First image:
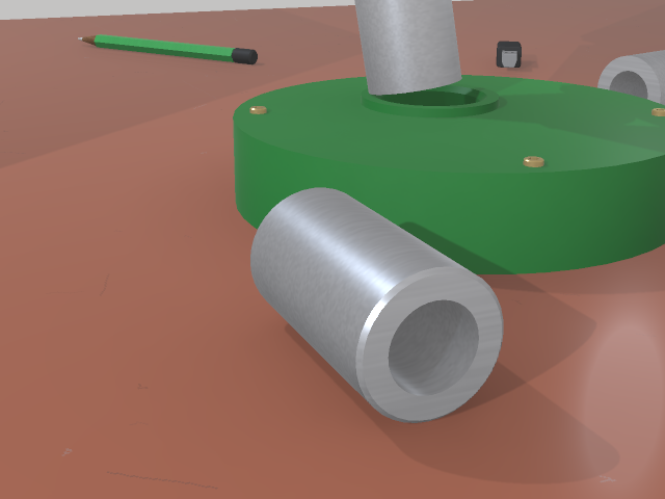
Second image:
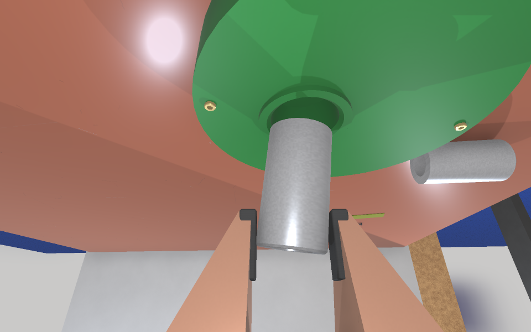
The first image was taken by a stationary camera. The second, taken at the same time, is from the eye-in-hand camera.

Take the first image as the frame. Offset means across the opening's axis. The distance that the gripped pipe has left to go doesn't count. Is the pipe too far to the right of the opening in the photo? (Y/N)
N
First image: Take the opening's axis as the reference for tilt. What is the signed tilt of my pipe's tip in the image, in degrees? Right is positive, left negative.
10°
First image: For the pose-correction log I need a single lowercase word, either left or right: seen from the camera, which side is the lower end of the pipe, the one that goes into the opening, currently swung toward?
right
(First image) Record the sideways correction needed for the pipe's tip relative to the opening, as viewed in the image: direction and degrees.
Left, 10°
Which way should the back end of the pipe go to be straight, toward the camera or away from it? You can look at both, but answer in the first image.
Toward the camera, by 3°.
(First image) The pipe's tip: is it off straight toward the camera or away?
Toward, by 3°.
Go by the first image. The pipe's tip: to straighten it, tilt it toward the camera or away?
Away, by 3°.
